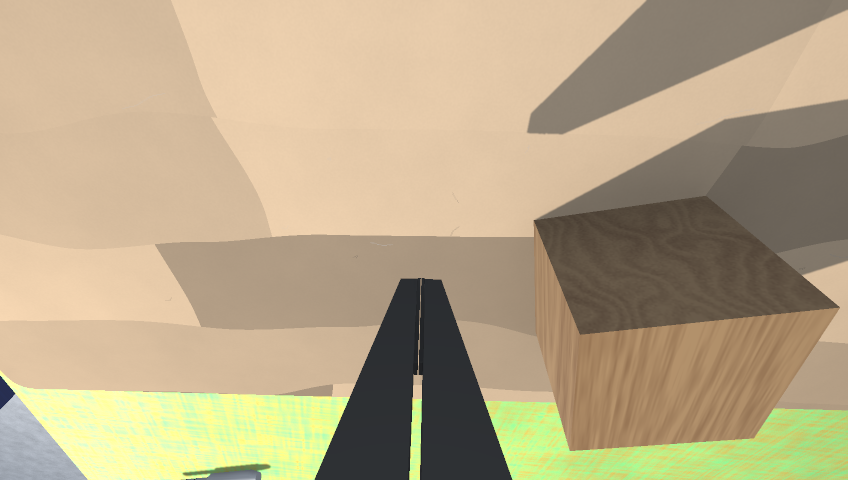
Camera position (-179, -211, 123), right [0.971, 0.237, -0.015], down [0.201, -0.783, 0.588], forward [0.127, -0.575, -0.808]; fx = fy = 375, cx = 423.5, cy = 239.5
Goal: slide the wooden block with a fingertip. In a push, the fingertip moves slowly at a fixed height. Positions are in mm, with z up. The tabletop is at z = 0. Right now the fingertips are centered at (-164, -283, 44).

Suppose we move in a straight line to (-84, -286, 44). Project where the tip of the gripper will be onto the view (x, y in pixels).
(663, 338)

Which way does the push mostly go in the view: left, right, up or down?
right

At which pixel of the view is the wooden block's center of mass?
(637, 323)

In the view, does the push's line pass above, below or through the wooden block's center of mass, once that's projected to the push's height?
Above it

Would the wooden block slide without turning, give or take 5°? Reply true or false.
false

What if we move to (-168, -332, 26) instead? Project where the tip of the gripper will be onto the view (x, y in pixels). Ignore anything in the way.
(382, 340)

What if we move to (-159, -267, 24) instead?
(450, 206)
